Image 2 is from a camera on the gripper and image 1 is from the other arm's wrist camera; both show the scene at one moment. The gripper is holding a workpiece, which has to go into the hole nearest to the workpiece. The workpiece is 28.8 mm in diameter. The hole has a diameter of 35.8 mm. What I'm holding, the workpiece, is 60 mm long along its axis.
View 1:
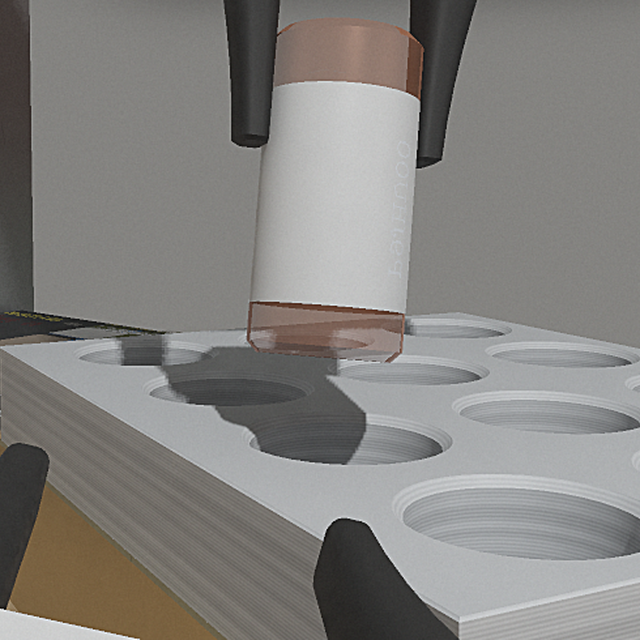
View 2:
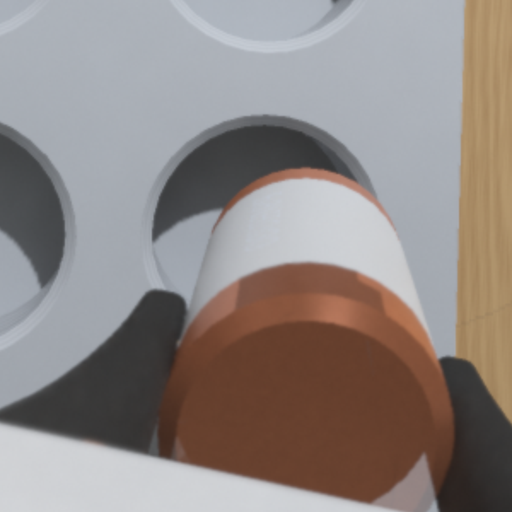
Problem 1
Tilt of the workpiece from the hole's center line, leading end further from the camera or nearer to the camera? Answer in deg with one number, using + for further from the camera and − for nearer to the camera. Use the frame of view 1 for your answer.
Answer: -10.1

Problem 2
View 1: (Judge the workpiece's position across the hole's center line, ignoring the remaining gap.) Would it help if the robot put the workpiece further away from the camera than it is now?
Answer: Yes

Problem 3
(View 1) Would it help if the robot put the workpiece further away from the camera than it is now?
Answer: Yes

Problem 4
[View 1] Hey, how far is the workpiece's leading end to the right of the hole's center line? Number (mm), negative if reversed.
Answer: -4.3

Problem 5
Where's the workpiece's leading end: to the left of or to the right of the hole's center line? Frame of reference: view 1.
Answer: Left

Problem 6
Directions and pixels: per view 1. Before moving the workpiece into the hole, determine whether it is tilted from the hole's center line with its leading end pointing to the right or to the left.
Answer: Left

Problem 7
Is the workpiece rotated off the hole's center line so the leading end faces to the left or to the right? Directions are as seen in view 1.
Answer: Left

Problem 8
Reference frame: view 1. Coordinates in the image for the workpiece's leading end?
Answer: (323, 357)

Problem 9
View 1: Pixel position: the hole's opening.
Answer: (345, 435)

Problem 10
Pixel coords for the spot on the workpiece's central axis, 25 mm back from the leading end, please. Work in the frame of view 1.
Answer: (333, 223)

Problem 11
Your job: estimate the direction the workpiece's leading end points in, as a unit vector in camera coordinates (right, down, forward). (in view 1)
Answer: [-0.08, 0.99, -0.07]

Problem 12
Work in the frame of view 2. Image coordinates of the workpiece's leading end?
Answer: (304, 260)

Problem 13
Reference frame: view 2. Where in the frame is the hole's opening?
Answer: (263, 235)

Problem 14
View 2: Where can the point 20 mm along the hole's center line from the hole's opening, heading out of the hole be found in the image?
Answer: (280, 257)

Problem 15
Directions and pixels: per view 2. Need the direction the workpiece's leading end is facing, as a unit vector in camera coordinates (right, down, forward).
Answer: [-0.03, -0.16, 0.99]

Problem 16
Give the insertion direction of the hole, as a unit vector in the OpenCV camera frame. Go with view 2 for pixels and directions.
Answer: [-0.18, -0.04, 0.98]

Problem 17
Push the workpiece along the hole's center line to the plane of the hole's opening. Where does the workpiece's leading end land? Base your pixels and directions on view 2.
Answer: (289, 243)

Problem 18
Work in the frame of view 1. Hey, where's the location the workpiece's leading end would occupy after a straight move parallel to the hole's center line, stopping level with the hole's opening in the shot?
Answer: (322, 436)

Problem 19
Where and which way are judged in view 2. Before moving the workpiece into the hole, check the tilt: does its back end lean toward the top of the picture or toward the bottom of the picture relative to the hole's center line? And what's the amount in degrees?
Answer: Down, 6.5°
